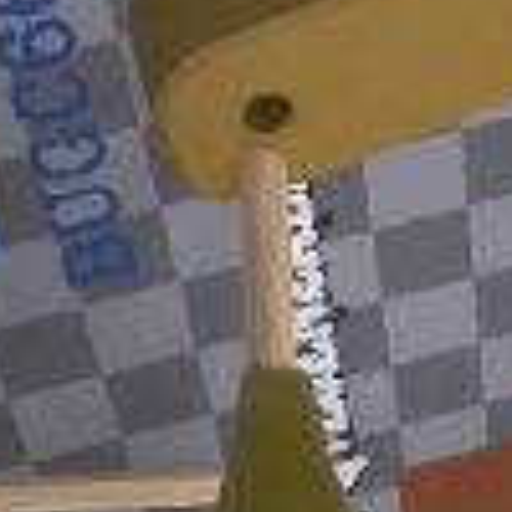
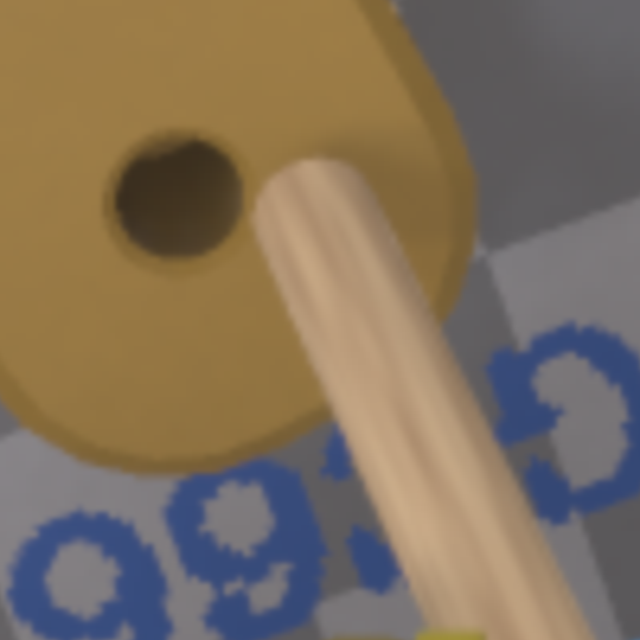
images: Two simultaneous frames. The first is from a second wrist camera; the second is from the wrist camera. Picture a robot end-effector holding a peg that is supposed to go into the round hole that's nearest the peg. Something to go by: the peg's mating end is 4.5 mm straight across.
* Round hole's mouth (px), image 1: [268, 117]
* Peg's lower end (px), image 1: [263, 168]
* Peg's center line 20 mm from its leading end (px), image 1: [269, 321]
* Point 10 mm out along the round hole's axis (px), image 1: [291, 181]
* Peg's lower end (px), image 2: [314, 213]
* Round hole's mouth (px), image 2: [181, 202]
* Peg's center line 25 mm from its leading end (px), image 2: [473, 556]
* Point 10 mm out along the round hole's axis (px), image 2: [205, 281]
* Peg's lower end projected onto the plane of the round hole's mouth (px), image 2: [308, 198]
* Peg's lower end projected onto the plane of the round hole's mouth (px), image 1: [259, 156]
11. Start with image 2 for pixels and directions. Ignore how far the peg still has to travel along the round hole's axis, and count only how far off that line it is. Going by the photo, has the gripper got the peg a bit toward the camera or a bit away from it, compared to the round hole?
A bit away from the camera, 1.5 mm.
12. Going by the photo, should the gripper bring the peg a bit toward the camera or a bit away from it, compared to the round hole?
A bit toward the camera, 1.5 mm.
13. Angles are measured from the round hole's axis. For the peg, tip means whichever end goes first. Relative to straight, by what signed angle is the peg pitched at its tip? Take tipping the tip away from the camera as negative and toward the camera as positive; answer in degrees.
+11.4°
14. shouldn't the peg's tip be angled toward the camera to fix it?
no
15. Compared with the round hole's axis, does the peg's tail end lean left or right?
Right
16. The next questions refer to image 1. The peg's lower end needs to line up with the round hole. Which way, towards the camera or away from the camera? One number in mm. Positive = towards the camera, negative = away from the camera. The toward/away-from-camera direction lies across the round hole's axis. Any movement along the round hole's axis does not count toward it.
4.2
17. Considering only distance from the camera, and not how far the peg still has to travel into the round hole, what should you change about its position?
Move it closer to the camera
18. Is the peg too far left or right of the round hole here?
left
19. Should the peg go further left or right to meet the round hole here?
right
